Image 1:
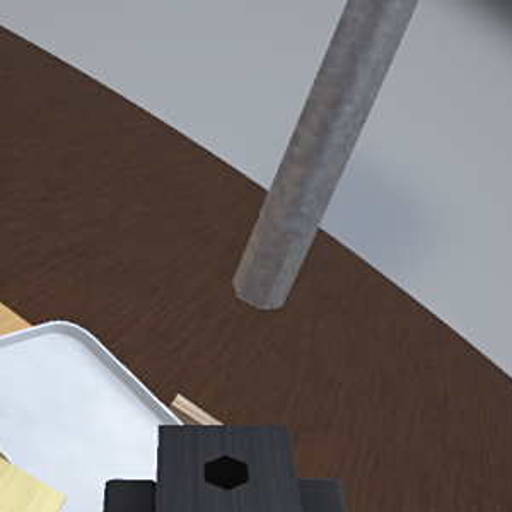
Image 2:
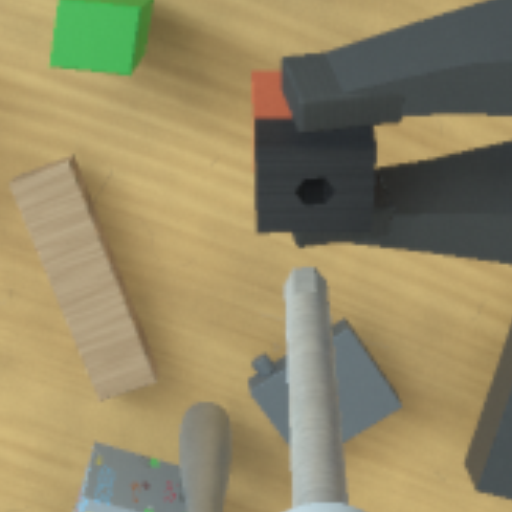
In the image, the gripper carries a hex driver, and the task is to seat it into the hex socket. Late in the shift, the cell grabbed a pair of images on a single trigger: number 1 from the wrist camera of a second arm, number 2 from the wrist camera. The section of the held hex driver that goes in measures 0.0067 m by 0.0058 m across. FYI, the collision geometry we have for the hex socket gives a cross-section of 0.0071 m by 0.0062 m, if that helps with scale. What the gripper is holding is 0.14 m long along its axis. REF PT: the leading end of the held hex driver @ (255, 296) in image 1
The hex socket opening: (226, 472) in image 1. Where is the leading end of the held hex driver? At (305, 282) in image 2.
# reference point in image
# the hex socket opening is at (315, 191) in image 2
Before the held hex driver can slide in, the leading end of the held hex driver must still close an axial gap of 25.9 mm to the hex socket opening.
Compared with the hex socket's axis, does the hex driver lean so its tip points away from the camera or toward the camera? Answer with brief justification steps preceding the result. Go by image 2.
If it were straight, the hex driver would be seen about 44° from end-on
It's seen about 26° from end-on
Its back end leans 44 - 26 = 18° toward the camera, so its tip points away from the camera
Answer: Away

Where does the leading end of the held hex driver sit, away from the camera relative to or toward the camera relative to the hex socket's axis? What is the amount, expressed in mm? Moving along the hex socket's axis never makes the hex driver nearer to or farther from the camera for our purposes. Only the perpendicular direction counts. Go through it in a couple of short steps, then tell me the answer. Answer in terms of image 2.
Image 2: tip at (305, 282), hex socket at (315, 191)
Image 1: tip at (255, 296), hex socket at (226, 472)
Let g be the gap along the axis, d the offset away from image 2's camera, and s the offset to the right in image 2
s ≈ -2.7 mm
In image 2 it looks 14.4 mm out along the axis: 0.64 g + 0.77 d + 0.01 s = 14.4
In image 1 it looks 2.4 mm across the axis (right is positive): -0.99 d + 0.17 s = 2.4
Solving: g = 26.0 mm, d = -2.9 mm
Answer: Toward, 2.9 mm

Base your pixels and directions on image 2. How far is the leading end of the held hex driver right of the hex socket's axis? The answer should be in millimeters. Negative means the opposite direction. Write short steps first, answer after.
Tip at (305, 282), hex socket at (315, 191)
Gap along the axis ≈ 25.9 mm
Pushed straight in, it lands at (297, 180)
Its miss has a component of 16.1 px left
Scale that way ≈ 5.87 px/mm
Offset = 16.1 / 5.87 = 2.7 mm
Answer: -2.7

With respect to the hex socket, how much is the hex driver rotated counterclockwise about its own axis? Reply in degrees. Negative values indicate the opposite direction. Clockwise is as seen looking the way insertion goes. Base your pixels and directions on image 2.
7

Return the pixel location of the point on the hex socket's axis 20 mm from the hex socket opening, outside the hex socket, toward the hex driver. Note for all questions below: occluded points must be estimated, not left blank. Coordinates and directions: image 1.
(233, 351)

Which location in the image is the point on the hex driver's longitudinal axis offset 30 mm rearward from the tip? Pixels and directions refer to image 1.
(356, 61)

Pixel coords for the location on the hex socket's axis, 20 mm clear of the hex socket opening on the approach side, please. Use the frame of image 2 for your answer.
(321, 268)

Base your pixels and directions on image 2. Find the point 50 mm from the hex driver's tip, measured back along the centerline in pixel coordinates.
(317, 454)

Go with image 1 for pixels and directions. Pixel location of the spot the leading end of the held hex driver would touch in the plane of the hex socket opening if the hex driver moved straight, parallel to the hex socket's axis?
(244, 457)

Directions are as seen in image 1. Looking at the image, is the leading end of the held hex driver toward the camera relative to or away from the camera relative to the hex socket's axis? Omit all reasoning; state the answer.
Away

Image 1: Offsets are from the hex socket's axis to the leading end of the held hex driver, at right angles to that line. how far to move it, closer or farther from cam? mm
closer, 3.2 mm
